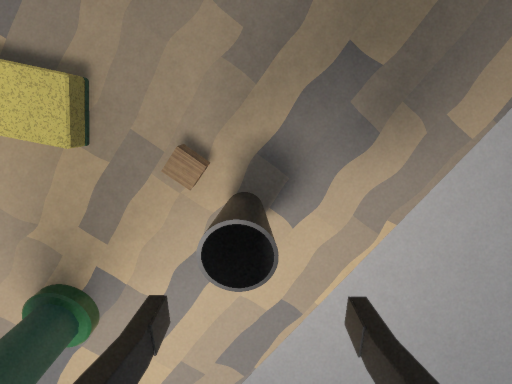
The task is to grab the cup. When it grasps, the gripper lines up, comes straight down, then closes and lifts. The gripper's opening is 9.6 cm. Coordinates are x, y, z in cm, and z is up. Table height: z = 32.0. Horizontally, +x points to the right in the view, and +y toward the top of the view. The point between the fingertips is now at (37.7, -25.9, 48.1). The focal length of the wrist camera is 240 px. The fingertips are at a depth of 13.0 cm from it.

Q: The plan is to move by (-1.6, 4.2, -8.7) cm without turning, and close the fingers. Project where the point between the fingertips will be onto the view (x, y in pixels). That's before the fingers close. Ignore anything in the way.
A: (238, 189)

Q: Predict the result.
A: The fingers miss it, and close on air.

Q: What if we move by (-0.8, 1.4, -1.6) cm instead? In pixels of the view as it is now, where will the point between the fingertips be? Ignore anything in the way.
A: (243, 269)

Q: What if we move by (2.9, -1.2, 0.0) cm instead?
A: (308, 328)

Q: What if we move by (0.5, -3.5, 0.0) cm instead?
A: (265, 358)

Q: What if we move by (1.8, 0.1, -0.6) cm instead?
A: (289, 300)

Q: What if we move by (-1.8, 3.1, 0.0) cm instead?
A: (222, 260)

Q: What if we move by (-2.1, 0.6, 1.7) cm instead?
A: (211, 327)

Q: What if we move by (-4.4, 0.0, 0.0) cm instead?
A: (175, 309)
